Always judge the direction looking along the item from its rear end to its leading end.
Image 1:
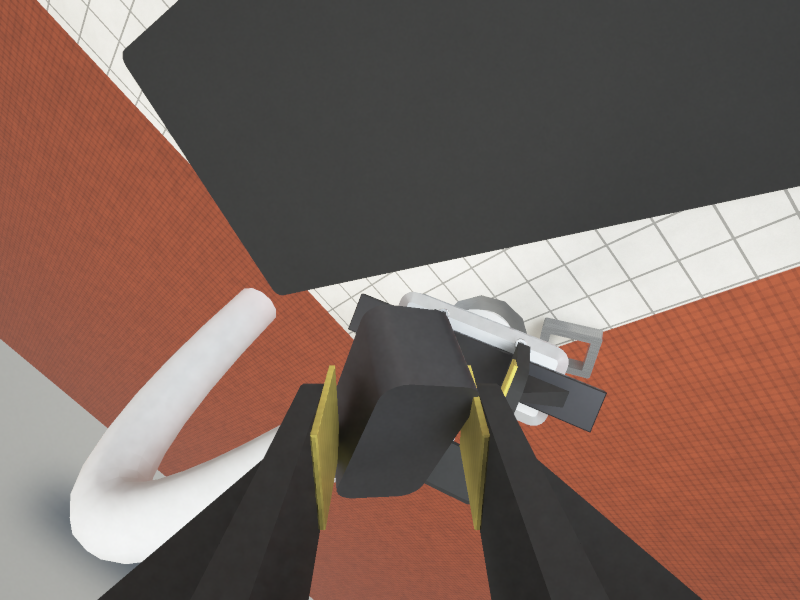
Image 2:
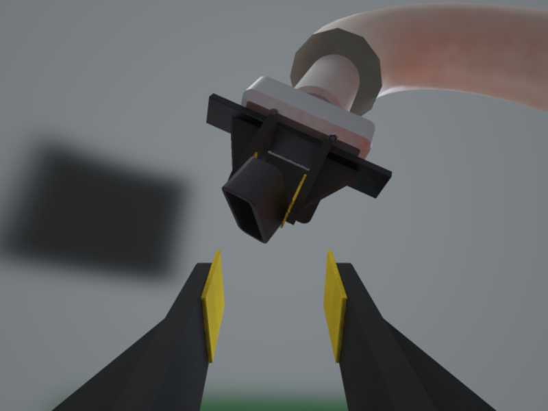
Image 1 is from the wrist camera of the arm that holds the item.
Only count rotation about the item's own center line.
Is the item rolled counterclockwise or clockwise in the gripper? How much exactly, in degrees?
clockwise, 19 degrees
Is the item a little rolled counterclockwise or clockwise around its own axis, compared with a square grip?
clockwise
